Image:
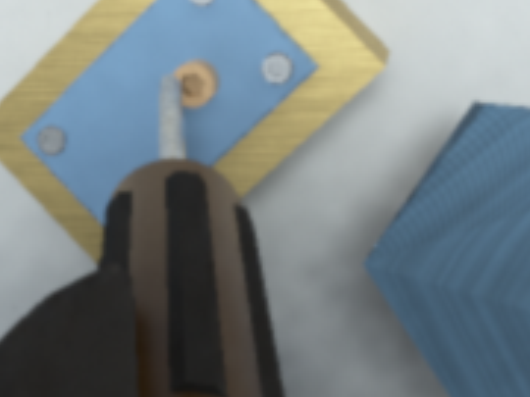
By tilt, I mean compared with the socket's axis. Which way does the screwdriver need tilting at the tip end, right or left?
Right

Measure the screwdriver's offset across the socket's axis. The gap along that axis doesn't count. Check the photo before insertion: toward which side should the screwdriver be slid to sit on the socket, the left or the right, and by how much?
The right, 2.8 mm

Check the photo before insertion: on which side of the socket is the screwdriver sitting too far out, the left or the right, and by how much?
The left, 2.8 mm

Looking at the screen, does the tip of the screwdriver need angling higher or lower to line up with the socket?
Lower

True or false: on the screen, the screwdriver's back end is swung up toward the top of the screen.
False

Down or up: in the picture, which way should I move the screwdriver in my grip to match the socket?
down

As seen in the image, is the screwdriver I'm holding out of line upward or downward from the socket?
upward

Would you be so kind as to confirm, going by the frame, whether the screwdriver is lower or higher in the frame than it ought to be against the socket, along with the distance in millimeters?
Higher, 1.4 mm
